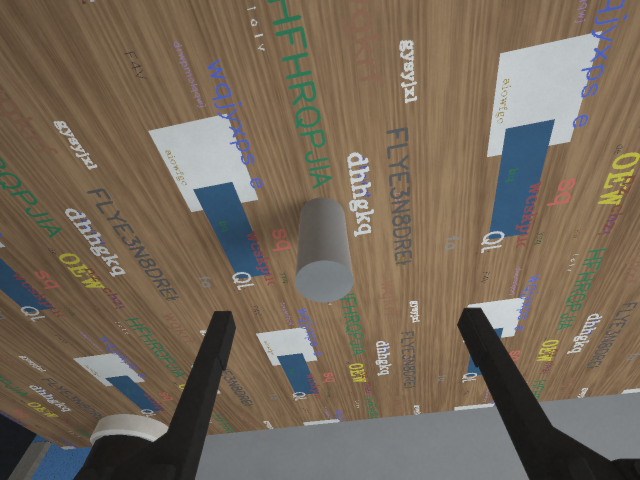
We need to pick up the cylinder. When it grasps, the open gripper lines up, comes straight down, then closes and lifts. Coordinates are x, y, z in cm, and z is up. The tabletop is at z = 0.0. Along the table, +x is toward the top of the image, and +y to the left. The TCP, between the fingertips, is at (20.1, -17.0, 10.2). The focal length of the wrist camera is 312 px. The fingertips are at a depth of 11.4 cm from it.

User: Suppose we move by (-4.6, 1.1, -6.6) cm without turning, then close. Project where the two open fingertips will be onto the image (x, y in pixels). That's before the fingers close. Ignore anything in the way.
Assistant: (250, 281) and (384, 279)

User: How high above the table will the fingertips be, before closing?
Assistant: 3.6 cm

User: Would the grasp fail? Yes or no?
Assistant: Yes
